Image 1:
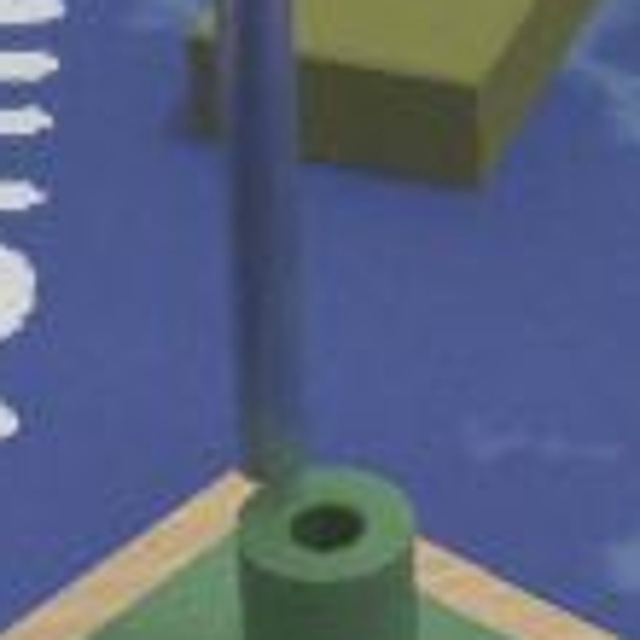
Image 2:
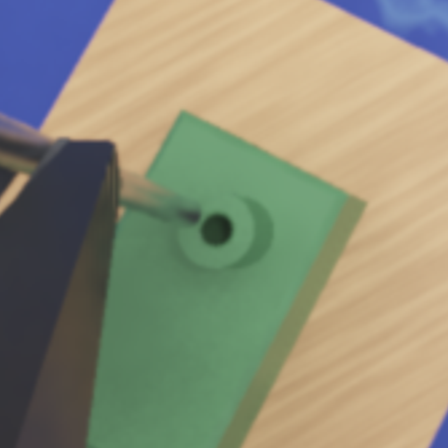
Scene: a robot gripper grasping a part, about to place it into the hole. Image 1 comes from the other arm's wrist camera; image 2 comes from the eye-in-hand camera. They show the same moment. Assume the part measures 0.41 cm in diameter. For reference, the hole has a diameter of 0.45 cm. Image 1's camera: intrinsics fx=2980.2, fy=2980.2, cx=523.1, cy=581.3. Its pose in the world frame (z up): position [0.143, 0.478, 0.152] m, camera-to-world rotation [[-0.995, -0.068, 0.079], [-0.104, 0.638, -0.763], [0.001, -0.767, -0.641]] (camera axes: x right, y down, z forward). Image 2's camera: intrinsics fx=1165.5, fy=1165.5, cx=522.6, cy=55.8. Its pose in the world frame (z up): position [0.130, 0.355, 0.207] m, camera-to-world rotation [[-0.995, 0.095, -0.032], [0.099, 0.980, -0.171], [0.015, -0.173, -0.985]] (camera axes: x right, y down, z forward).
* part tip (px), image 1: [273, 465]
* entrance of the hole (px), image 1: [325, 522]
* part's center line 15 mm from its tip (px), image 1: [263, 239]
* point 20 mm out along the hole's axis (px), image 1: [309, 229]
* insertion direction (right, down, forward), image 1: [0.00, 0.77, 0.64]
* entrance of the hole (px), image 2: [215, 229]
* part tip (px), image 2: [186, 212]
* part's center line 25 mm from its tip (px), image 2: [129, 190]
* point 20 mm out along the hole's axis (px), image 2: [175, 225]
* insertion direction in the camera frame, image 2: [-0.01, 0.17, 0.98]
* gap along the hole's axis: 2 mm
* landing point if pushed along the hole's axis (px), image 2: [190, 213]
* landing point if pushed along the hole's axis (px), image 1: [274, 491]

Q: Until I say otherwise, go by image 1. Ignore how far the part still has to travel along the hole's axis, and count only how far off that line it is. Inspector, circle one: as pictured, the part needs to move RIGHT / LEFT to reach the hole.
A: Right

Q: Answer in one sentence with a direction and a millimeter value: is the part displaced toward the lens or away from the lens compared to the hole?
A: It is displaced 3 mm away from the lens.

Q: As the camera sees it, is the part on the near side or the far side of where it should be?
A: the far side

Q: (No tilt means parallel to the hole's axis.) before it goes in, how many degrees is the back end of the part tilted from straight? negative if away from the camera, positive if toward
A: -3°

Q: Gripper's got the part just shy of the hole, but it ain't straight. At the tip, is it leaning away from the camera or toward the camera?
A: Toward
